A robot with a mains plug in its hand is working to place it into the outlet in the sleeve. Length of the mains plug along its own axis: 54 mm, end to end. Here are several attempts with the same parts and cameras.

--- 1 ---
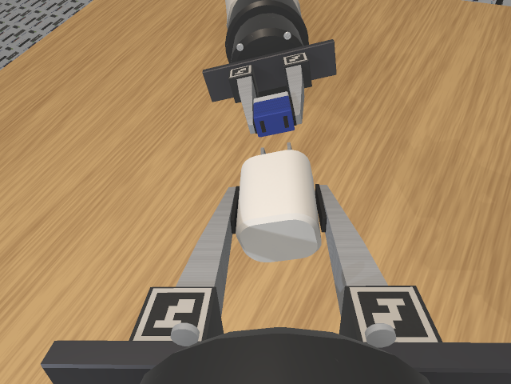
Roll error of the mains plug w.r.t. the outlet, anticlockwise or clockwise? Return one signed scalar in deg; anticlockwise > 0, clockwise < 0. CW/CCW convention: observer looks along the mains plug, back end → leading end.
2

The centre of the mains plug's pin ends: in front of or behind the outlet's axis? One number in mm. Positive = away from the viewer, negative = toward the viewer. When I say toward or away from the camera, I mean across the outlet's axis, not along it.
0

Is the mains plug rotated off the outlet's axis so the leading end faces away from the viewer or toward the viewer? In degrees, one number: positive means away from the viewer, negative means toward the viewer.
-6

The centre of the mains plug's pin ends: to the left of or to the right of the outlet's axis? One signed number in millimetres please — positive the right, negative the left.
0
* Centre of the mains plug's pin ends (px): [276, 149]

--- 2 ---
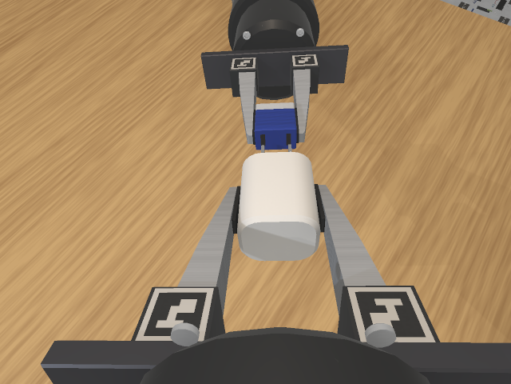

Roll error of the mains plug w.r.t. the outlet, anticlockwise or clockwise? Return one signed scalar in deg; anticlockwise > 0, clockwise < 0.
0

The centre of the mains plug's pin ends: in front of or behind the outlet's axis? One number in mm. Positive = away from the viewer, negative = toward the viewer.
0

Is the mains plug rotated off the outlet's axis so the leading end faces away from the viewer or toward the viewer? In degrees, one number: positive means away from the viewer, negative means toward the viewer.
0

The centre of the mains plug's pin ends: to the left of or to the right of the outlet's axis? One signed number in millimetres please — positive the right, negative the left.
0
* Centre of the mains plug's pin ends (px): [276, 149]

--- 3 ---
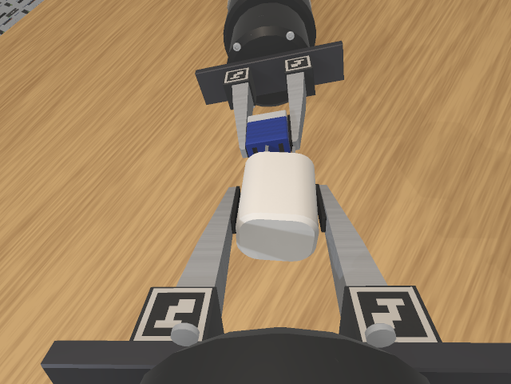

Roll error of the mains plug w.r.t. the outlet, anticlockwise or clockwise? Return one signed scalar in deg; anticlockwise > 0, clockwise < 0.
-12

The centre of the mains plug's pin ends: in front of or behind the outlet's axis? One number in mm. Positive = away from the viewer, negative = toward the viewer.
-1

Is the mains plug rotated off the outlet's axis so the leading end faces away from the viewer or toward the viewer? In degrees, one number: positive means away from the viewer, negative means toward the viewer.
1

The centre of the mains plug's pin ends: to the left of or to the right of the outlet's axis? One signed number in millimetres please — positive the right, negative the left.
6
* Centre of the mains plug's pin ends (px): [280, 150]

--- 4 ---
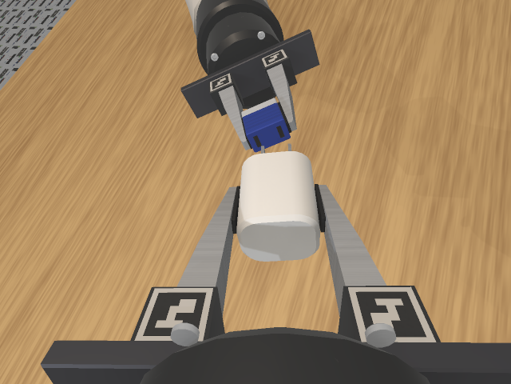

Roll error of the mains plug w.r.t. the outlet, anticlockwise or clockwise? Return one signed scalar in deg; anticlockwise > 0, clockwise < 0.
-14

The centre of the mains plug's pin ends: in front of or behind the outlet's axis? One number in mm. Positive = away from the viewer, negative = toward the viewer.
0

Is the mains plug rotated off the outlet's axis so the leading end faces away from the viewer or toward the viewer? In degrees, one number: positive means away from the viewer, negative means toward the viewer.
-1

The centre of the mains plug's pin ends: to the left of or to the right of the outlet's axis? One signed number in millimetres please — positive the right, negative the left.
2
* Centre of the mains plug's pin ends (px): [276, 149]

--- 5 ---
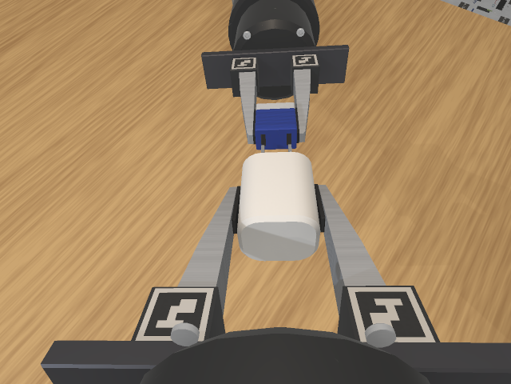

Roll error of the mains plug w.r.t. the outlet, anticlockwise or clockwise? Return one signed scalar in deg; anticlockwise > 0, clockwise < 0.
0

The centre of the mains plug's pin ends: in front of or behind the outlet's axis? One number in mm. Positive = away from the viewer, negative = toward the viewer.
0

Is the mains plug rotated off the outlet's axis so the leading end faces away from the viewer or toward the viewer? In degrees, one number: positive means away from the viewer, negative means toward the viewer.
0

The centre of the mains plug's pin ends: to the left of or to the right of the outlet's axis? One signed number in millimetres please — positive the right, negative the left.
0
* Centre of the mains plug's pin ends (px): [276, 149]

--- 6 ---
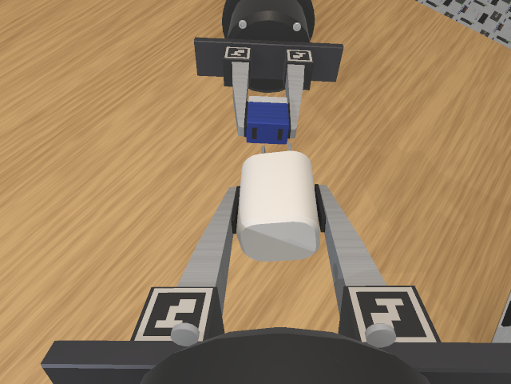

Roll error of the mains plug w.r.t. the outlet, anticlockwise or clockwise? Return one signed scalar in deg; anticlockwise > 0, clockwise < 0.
11

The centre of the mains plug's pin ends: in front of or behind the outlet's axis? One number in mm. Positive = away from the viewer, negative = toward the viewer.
3

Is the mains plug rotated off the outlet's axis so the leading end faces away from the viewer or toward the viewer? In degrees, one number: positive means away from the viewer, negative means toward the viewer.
1

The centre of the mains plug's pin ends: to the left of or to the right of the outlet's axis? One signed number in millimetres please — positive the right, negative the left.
5
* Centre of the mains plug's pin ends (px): [276, 148]

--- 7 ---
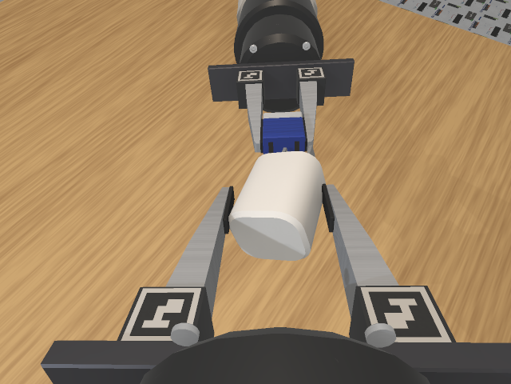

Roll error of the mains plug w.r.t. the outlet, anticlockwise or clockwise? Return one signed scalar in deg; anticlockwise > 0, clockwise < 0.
15

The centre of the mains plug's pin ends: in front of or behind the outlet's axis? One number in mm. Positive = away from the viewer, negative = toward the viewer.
0

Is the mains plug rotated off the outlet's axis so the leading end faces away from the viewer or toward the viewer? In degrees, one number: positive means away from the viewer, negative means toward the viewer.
-1

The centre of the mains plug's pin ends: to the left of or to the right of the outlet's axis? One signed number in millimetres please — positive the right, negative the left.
7
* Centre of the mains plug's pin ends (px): [299, 151]

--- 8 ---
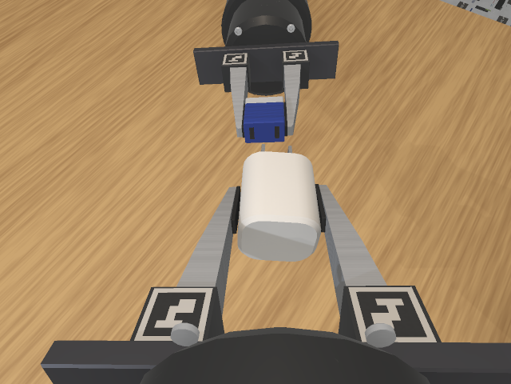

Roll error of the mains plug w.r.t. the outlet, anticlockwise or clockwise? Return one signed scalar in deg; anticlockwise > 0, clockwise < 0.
-7

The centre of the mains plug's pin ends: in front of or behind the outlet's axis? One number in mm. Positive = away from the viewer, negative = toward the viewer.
1

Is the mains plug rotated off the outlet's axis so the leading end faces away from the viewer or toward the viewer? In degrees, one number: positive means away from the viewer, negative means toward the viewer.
0

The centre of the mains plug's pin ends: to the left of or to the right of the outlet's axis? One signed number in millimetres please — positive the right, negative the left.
6
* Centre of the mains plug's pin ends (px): [276, 149]
